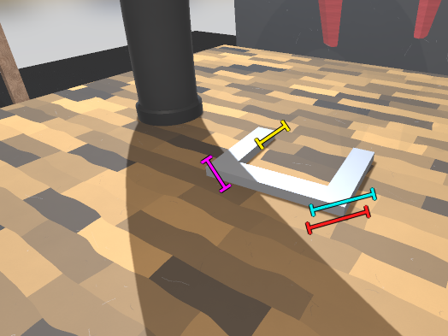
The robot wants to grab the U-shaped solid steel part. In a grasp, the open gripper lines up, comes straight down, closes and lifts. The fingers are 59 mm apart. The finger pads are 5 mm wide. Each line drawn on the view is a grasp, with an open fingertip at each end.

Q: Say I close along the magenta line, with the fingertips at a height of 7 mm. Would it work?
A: No
